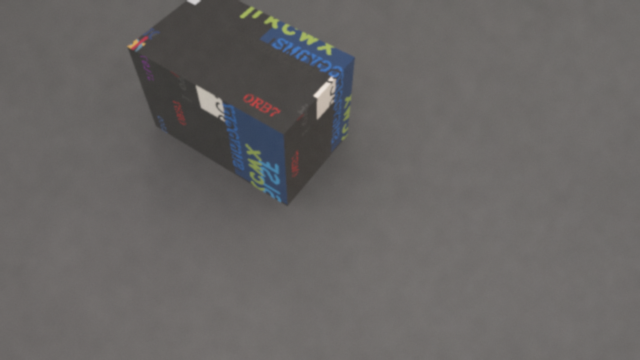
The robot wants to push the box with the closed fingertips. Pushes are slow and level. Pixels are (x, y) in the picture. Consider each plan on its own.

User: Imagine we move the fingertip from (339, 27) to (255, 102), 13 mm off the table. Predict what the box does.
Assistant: It slides along with almost no turn.

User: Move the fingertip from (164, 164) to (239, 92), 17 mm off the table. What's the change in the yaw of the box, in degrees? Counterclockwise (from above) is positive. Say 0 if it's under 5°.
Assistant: -26

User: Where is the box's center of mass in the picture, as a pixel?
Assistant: (246, 94)

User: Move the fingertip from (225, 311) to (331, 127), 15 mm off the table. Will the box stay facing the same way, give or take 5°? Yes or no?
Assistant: No

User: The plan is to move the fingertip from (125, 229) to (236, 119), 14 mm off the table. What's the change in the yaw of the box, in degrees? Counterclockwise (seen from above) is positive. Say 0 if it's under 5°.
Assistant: 0

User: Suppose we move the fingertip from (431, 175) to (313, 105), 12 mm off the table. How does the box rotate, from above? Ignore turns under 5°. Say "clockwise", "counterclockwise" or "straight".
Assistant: counterclockwise

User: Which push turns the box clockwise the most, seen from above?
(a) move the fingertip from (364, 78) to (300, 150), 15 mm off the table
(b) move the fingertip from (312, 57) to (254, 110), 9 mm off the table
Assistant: (a)
